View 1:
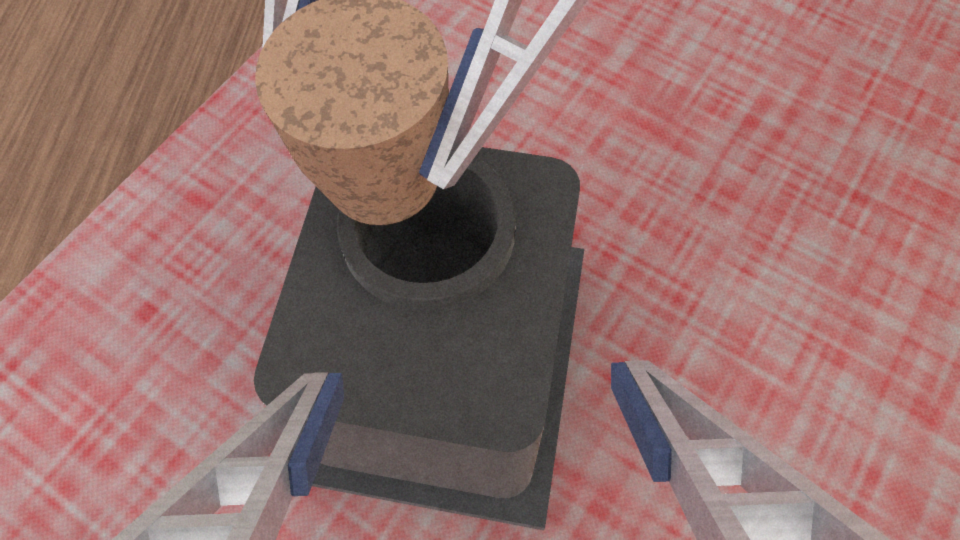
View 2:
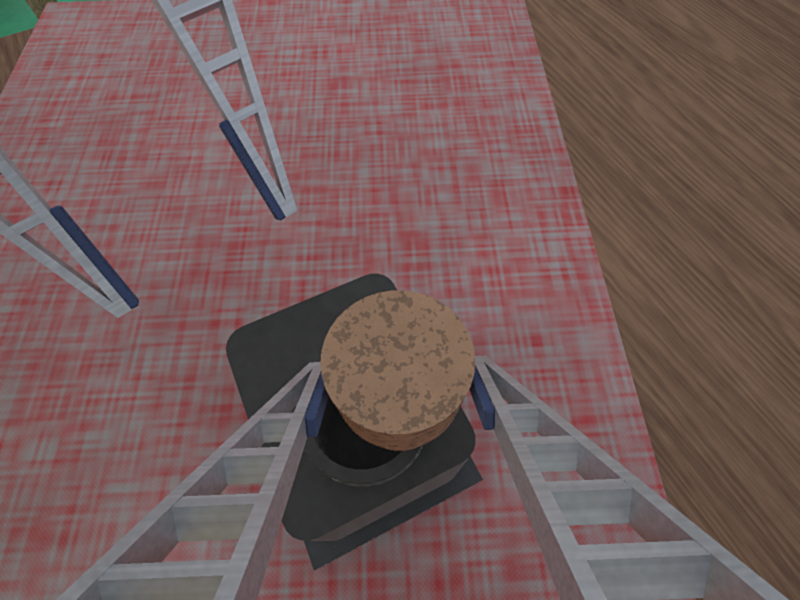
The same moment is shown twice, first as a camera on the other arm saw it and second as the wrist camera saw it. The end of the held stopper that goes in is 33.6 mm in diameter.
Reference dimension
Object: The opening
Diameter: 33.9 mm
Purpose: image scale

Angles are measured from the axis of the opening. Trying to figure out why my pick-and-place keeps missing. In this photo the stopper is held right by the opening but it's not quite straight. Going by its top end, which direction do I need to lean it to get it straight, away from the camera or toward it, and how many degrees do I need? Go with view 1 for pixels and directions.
Away from the camera, 2°
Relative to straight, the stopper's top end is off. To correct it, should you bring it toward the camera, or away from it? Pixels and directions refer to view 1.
away
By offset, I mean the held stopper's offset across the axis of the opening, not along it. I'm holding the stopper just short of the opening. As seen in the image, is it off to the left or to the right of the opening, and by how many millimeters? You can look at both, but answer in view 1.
To the left, 8.0 mm
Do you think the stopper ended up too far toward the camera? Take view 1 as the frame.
No
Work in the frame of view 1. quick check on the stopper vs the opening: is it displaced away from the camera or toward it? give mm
away from the camera, 8.7 mm
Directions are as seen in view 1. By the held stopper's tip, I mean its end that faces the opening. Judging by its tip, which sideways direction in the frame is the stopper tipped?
Right
